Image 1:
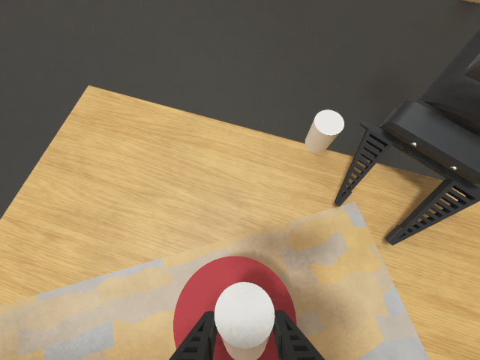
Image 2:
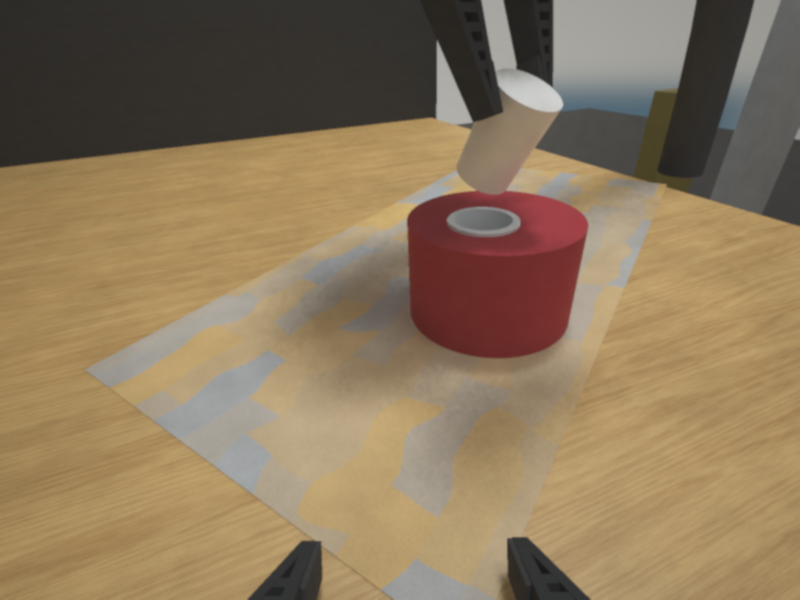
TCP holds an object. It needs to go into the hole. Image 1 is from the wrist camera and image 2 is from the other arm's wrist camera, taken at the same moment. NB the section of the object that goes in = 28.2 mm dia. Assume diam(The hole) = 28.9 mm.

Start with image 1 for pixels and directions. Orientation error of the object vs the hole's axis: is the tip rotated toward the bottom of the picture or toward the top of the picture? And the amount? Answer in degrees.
29 deg down
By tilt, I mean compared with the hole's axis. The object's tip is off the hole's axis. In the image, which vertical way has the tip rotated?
Down
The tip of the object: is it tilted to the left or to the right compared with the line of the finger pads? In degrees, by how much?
0 deg
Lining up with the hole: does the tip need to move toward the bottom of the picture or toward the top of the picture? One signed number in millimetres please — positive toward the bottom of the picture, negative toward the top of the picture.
-3.7
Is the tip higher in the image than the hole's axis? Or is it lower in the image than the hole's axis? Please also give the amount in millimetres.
3.7 mm lower
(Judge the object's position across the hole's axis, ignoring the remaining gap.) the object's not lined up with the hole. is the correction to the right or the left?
to the right
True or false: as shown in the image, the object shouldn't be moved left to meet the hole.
True
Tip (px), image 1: [245, 336]
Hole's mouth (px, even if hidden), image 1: [247, 320]
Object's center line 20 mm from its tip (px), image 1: [244, 326]
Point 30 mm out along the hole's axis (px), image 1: [248, 333]
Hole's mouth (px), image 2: [483, 219]
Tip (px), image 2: [482, 175]
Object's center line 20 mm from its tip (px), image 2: [502, 138]
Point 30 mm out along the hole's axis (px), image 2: [487, 156]
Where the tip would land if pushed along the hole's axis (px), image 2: [479, 216]
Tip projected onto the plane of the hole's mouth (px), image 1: [245, 326]
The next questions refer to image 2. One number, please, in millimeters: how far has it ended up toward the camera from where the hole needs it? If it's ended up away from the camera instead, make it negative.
-3.8 mm
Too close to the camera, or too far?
Too far.
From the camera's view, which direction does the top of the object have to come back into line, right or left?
Left
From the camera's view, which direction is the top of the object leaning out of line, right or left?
Right
